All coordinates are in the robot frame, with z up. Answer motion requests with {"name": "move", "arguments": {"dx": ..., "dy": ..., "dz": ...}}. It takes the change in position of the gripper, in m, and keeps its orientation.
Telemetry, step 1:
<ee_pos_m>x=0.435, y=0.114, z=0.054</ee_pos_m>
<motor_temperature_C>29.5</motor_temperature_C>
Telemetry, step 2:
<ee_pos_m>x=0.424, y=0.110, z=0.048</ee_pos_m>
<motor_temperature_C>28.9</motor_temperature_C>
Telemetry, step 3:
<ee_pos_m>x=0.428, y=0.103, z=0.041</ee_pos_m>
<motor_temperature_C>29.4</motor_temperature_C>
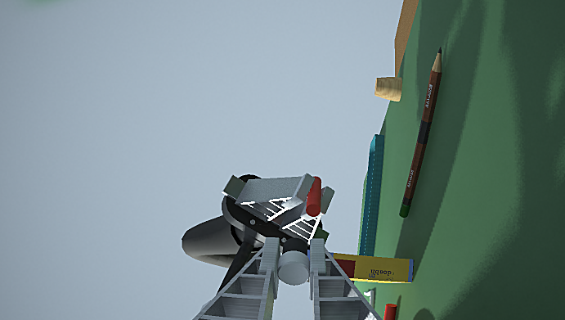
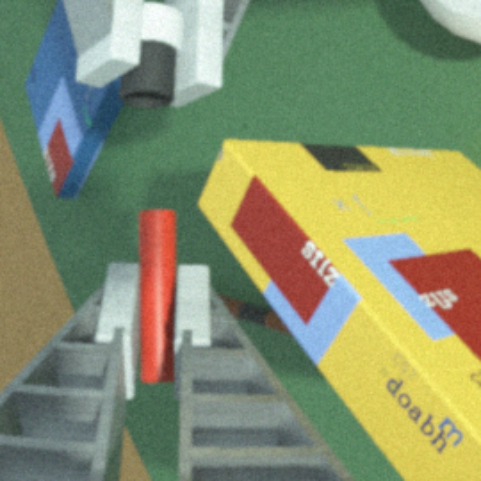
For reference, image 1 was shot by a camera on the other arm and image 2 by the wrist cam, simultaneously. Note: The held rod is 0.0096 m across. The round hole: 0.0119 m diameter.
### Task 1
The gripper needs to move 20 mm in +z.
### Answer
{"name": "move", "arguments": {"dx": 0.000, "dy": 0.000, "dz": 0.020}}
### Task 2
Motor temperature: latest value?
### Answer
29.4 C
